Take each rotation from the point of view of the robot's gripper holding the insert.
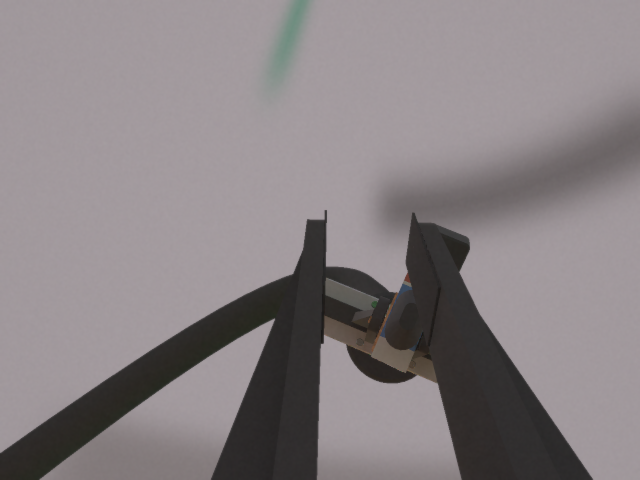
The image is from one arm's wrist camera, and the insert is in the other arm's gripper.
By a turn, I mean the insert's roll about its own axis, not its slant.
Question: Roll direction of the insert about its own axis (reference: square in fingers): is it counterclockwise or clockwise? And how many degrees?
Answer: counterclockwise, 2.3°

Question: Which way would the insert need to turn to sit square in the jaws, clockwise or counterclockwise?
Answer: clockwise

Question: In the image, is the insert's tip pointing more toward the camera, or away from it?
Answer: toward
